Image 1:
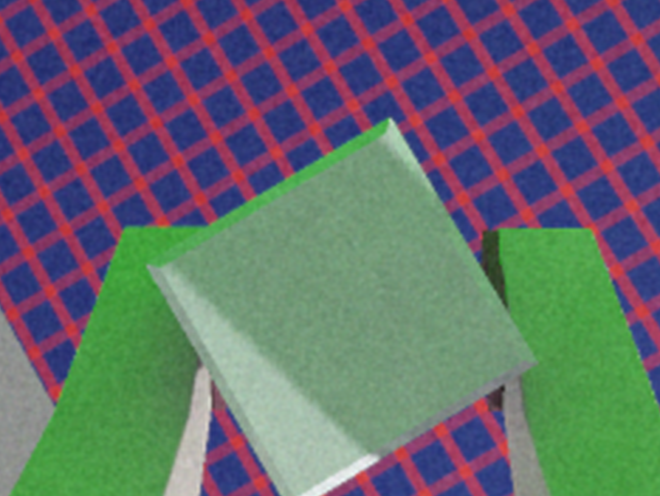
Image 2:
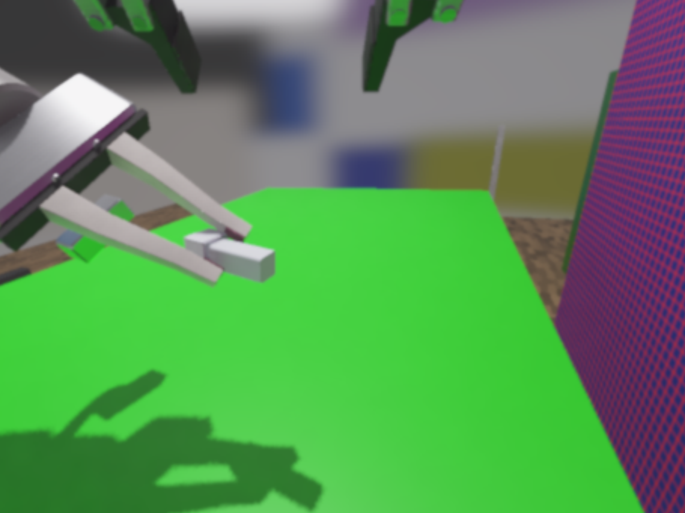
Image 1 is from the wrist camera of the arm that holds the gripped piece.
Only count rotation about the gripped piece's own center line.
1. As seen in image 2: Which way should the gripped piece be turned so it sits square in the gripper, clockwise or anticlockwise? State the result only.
anticlockwise
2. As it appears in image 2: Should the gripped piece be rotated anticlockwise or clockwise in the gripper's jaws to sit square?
anticlockwise
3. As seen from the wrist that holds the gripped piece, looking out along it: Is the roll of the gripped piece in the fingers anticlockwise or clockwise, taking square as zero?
anticlockwise
